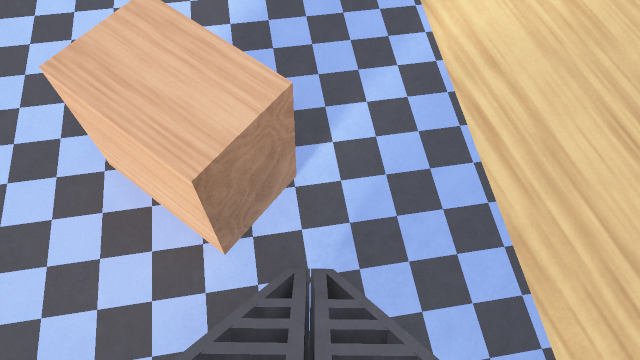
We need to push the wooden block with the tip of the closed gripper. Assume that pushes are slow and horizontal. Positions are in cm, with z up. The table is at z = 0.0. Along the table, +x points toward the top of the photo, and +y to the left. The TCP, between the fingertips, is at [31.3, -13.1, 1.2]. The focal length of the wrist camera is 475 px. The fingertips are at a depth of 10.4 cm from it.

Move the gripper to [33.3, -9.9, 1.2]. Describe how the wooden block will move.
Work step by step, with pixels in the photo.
The push goes from [310, 288] to [176, 205].
In the photo, it goes mostly left.
The center of mass is at [186, 129]. Projected to the push's height, it's at [193, 146].
The push's line passes below the center of mass.
Pushing left, below the center of mass, turns it clockwise.
Answer: It slides, and turns clockwise by about 25° (seen from above).
